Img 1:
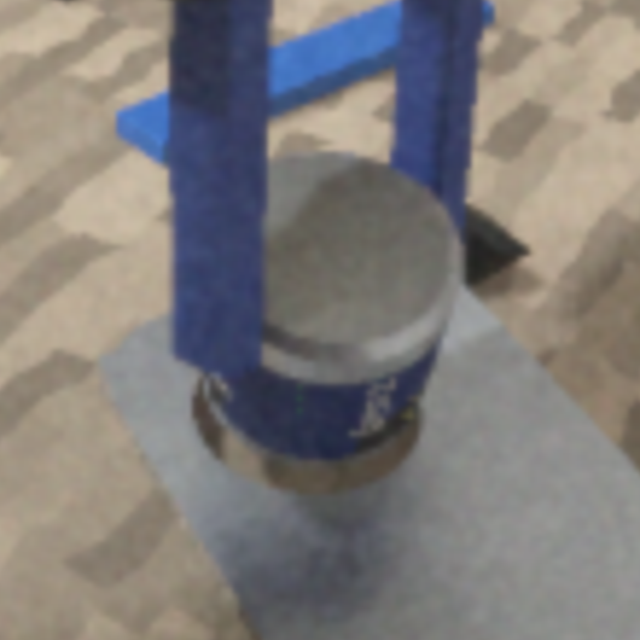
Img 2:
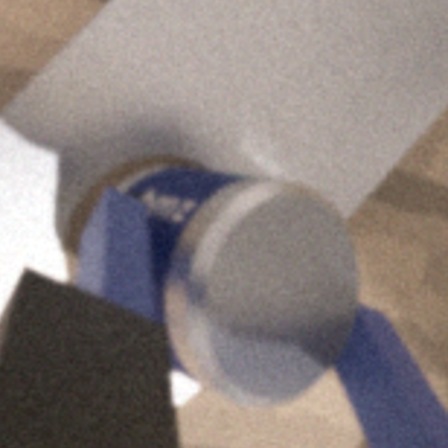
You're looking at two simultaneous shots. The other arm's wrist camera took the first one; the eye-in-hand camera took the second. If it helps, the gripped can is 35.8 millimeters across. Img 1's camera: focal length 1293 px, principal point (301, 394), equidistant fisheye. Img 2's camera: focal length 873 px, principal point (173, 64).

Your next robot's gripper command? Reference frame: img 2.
Swing the gripped can's rear end 16° to the left and 6° toward the bottom of the picture, pivoting on its leading end. Shift the gripped can 0.1 cm to the right. Then push it straight in.

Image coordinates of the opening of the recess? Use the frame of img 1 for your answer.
(308, 406)

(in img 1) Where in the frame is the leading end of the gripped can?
(312, 373)

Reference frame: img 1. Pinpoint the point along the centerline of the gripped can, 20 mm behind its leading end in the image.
(324, 309)

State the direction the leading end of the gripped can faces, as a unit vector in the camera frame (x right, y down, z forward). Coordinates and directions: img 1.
[-0.08, 0.46, 0.88]

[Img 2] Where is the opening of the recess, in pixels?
(156, 248)

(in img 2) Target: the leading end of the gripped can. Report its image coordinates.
(159, 257)

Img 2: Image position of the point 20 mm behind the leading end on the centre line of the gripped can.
(221, 276)

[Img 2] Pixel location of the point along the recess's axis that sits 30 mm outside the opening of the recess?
(205, 299)

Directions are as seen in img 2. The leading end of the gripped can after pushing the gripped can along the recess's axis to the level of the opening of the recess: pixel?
(150, 248)

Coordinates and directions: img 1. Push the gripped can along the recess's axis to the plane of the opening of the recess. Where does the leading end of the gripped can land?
(310, 402)

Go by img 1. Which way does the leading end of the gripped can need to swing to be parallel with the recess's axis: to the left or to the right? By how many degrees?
right, 3°
